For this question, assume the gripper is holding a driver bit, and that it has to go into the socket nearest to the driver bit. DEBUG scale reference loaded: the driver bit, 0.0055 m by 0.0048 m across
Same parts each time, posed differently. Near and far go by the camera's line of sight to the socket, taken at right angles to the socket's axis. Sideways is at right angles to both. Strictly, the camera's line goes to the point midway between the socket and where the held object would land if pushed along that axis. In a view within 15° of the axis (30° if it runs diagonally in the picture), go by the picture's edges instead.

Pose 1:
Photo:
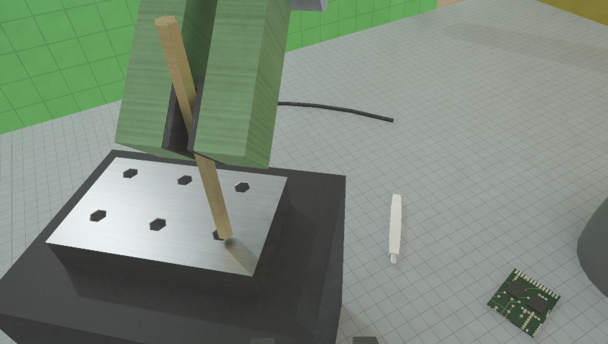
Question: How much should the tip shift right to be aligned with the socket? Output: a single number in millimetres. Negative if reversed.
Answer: -1.5
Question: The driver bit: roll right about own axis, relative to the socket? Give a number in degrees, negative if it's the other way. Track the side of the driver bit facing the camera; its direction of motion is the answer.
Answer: 0
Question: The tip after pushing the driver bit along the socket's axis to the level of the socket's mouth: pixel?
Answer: [226, 238]

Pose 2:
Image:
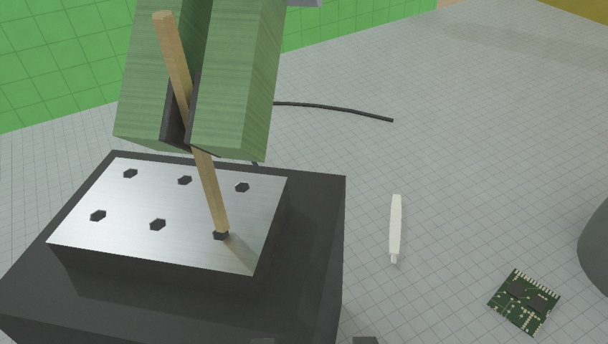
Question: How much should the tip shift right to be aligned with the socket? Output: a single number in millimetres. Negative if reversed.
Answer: -1.2
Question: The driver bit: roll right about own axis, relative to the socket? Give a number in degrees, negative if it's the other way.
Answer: -2
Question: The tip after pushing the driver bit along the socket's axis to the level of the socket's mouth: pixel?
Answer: [224, 232]

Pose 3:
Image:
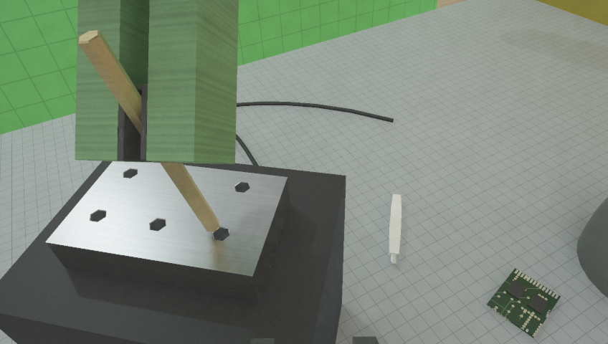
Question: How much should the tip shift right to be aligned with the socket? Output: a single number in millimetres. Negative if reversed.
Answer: 1.9
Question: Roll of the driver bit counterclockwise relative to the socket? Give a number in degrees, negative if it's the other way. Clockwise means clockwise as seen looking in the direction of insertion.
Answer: 0
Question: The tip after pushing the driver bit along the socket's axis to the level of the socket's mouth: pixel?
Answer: [214, 231]

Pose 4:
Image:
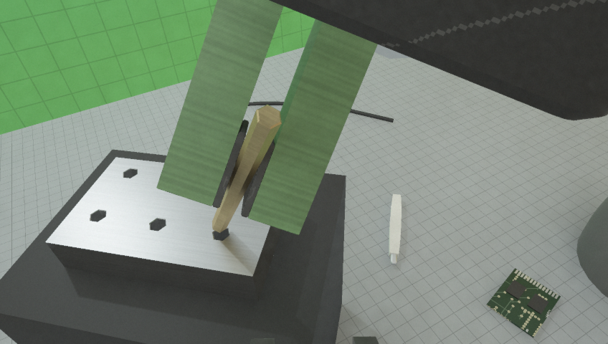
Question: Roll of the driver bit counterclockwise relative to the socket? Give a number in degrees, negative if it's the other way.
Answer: -7
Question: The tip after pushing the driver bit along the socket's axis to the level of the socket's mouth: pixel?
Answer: [220, 230]

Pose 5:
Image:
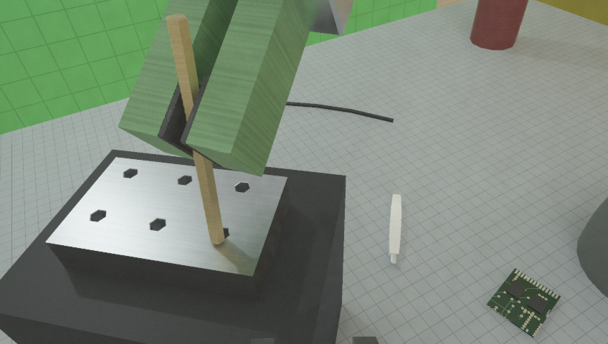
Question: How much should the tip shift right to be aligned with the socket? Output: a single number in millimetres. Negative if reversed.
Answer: 1.8
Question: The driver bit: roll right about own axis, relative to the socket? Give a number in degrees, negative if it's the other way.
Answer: 4
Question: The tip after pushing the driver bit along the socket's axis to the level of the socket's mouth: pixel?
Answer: [217, 240]

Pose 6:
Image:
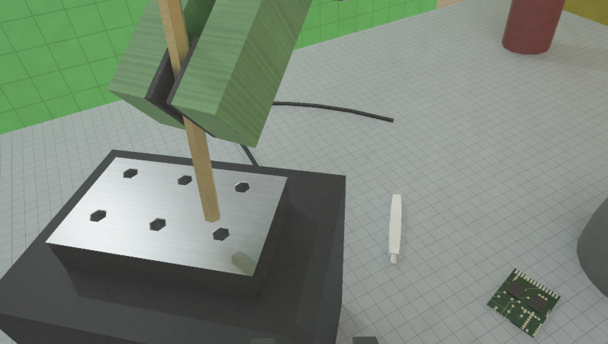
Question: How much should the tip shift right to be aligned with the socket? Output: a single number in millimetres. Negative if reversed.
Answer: 1.1
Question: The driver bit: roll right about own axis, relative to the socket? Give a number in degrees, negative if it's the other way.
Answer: -12
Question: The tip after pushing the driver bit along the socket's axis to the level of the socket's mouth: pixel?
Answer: [219, 237]
